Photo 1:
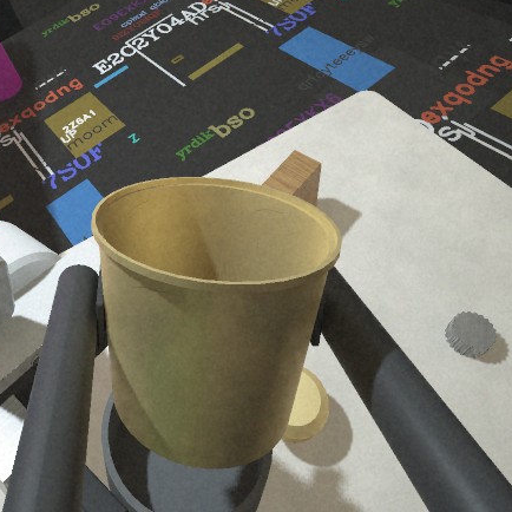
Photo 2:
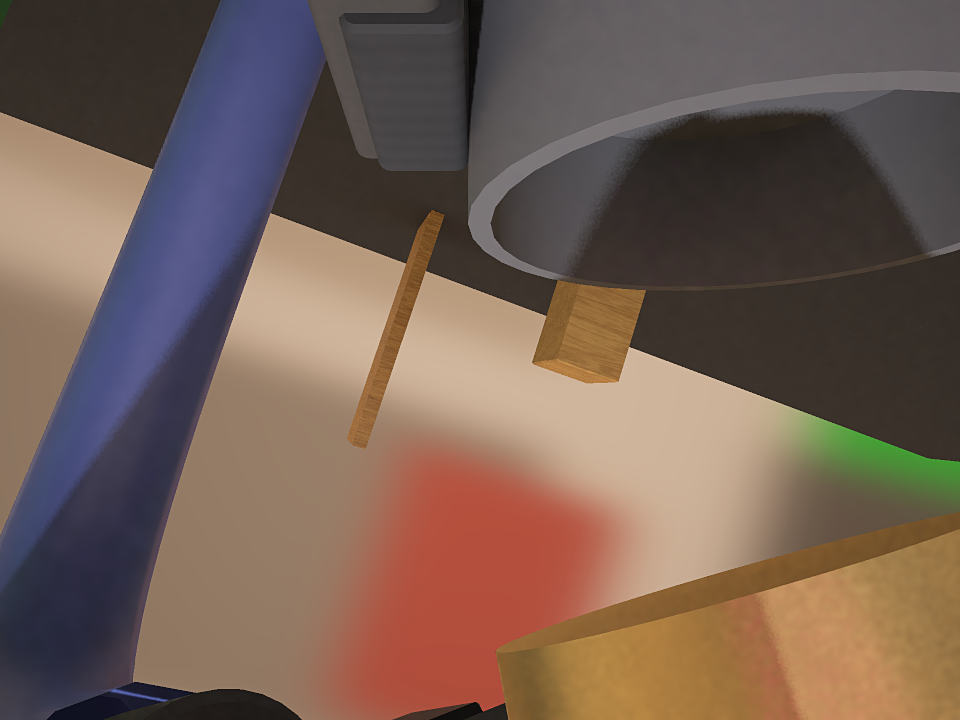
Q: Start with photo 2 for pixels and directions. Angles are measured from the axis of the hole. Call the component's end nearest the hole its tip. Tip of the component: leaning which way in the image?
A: Left

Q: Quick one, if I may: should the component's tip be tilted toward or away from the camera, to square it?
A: Toward

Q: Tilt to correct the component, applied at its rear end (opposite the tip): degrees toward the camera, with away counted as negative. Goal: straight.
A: -5°

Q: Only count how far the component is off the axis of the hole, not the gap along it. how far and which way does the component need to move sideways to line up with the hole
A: 4.0 mm right

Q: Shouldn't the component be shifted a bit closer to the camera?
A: Yes

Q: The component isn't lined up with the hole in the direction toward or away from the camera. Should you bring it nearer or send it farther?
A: Nearer
